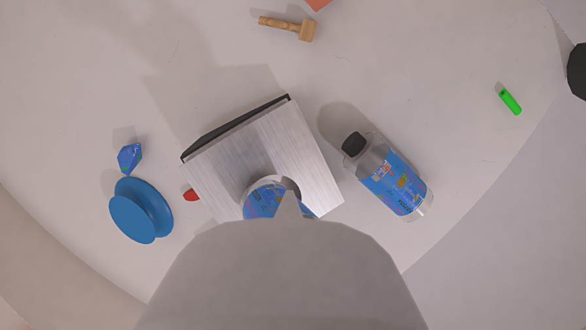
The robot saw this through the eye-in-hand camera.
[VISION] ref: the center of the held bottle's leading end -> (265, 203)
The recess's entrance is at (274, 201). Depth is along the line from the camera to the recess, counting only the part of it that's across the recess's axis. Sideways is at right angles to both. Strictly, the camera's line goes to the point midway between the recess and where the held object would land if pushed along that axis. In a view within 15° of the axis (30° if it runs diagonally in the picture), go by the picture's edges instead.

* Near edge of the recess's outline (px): (263, 177)
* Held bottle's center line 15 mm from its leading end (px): (270, 210)
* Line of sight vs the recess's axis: 26 deg
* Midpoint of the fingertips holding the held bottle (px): (289, 232)

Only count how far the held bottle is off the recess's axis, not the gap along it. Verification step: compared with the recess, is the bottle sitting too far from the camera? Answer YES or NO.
NO

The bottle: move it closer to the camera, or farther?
Farther
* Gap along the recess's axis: 13.9 mm
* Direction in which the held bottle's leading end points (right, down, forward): [-0.35, -0.23, 0.91]
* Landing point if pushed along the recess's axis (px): (262, 197)
